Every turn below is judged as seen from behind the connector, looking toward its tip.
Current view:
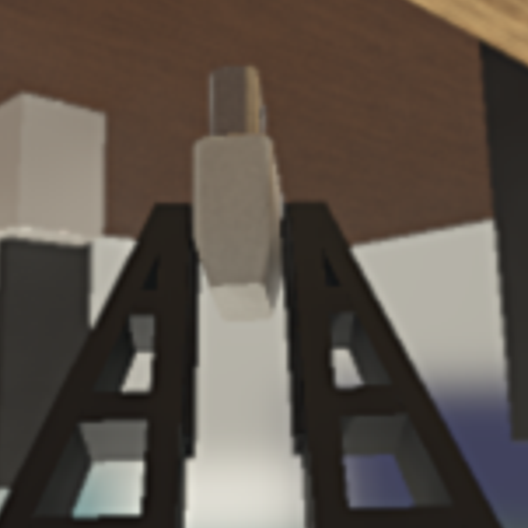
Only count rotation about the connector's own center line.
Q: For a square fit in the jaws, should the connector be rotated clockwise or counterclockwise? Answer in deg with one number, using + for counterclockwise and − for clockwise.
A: -7.3
